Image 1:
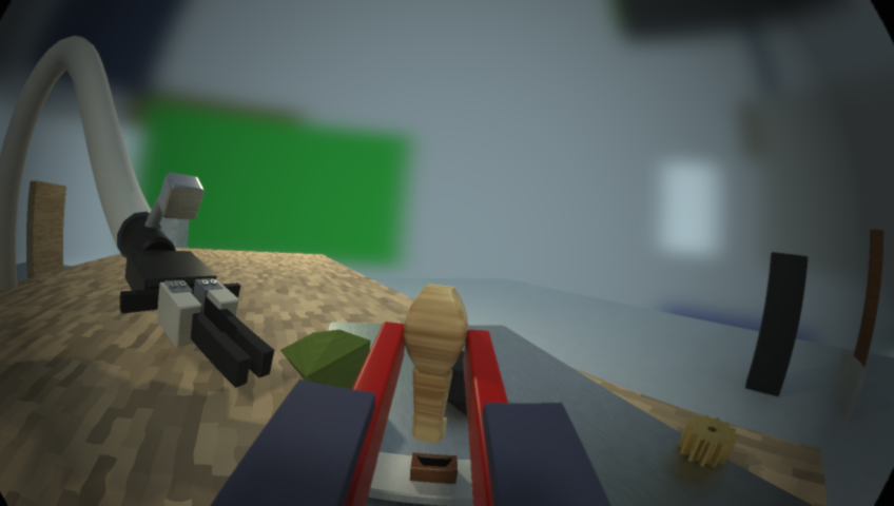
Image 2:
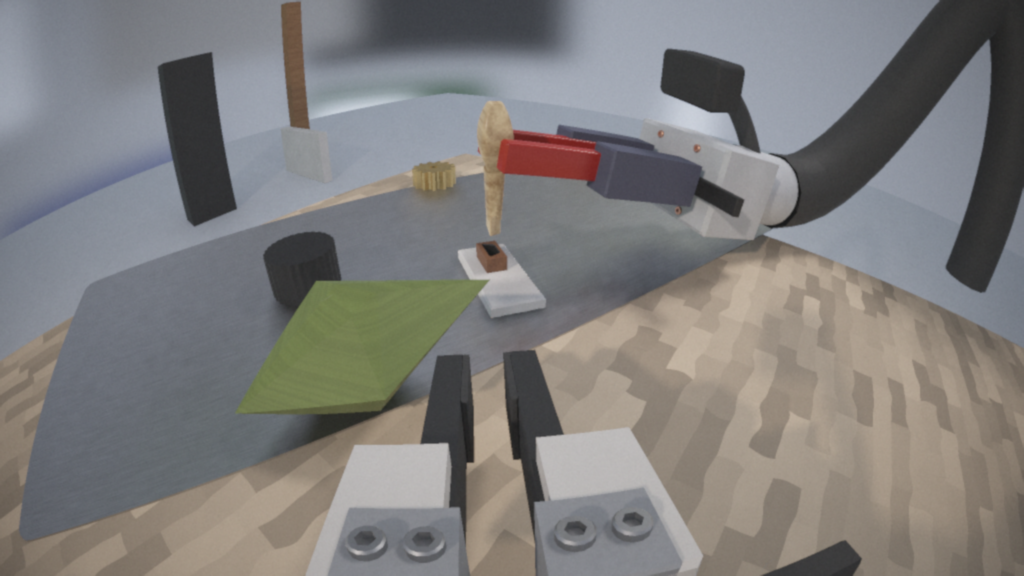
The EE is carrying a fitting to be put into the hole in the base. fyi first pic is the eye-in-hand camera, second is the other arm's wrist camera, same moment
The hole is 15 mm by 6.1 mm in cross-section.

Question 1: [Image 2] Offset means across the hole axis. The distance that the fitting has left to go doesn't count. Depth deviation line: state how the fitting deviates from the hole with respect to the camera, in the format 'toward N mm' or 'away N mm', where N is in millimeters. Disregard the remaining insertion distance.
toward 4.3 mm
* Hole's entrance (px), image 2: [491, 249]
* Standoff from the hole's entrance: 13.3 mm
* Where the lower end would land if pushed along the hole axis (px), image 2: [493, 252]
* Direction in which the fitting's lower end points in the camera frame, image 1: [-0.09, 0.99, 0.06]
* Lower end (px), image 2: [493, 230]

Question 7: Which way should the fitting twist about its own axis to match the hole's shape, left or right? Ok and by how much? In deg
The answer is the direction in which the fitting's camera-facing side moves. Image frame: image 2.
Right, 10°

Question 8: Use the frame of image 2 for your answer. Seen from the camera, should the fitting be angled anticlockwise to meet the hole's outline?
Yes

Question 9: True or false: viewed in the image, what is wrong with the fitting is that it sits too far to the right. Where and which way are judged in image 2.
True

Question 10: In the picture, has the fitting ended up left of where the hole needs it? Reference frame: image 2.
No
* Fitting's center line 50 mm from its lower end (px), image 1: [436, 329]
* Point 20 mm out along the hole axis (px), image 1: [438, 427]
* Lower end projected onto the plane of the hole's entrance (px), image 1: [424, 460]
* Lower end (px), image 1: [426, 437]
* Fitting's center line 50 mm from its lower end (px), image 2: [494, 135]
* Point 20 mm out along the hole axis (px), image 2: [491, 215]
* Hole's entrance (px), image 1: [434, 461]
